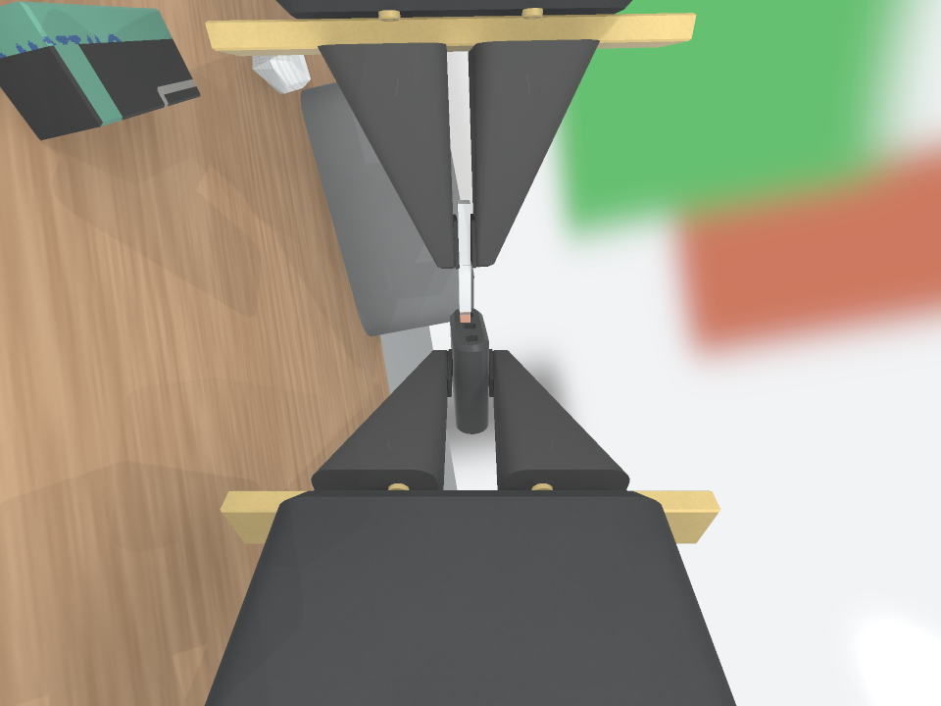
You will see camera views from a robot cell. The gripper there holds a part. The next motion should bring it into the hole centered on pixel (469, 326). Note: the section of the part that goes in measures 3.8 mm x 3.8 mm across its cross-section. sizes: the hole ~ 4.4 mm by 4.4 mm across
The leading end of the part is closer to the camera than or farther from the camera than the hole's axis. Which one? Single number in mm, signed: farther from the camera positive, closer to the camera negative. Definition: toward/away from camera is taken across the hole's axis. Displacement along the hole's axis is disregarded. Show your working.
Leading end at (465, 320), hole at (469, 326)
Gap along the axis ≈ 0.2 mm
Pushed straight in, it lands at (465, 320)
Its miss has a component of 5.2 px farther from the camera
Scale that way ≈ 1.21 px/mm
Offset = 5.2 / 1.21 = 4.3 mm
So: 4.3
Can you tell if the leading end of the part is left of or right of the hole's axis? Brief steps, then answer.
Leading end at (465, 320), hole at (469, 326)
Gap along the axis ≈ 0.2 mm
Pushed straight in, it lands at (465, 320)
Its miss has a component of 4.4 px left
Scale that way ≈ 2.66 px/mm
Offset = 4.4 / 2.66 = 1.7 mm
So: left
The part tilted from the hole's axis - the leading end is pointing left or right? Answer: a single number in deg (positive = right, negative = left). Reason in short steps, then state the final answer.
Leading end at (465, 320)
30 mm back along its center line: (464, 242)
If it were straight, that would be at (463, 242)
The difference has a component of 0.9 px right
At about 2.91 px/mm, that's 0.9 / 2.91 = 0.3 mm
Its tail end leans asin(0.3 / 30) = 1° that way, so its leading end points left
So: -1
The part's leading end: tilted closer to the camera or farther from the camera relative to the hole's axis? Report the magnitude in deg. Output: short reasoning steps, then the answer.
If it were straight, the part would be seen about 63° from end-on
It's seen about 63° from end-on
Its tail end leans 63 - 63 = 0°
So: 0°
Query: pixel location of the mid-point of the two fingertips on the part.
(465, 263)
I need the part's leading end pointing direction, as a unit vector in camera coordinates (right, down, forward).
[0.00, 0.86, 0.52]
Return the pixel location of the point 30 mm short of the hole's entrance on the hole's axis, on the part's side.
(468, 246)
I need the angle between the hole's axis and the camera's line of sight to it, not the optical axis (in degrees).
63
